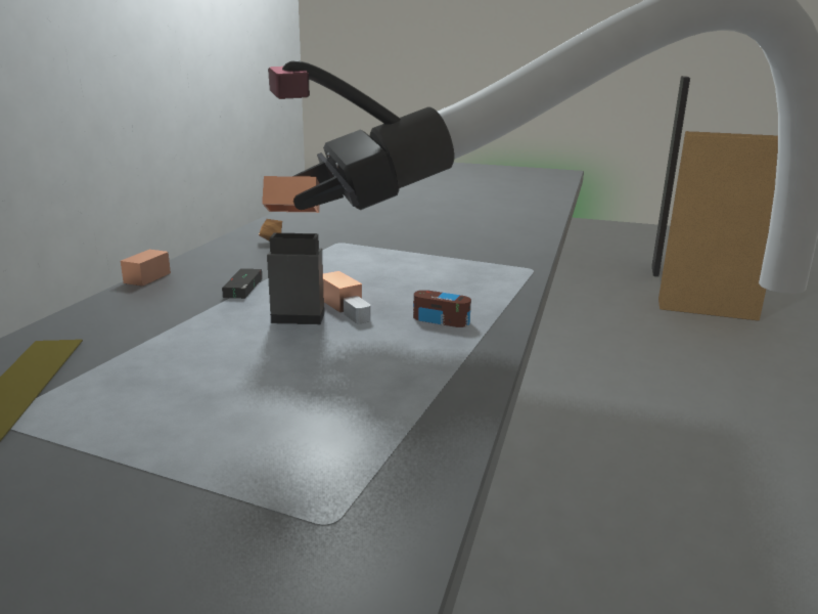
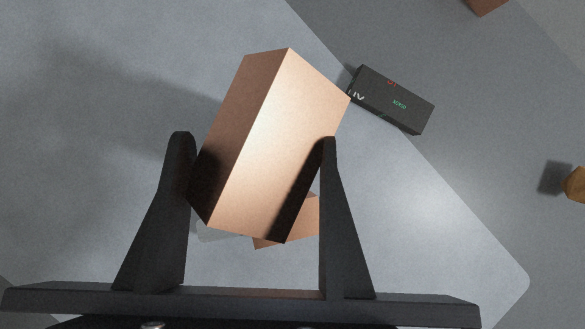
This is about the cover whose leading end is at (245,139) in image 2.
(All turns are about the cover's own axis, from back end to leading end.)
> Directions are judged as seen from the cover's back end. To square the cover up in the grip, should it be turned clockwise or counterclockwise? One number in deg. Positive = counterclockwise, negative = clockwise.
28

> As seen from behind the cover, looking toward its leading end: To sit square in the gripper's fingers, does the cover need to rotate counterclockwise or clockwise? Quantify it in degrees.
28 degrees counterclockwise
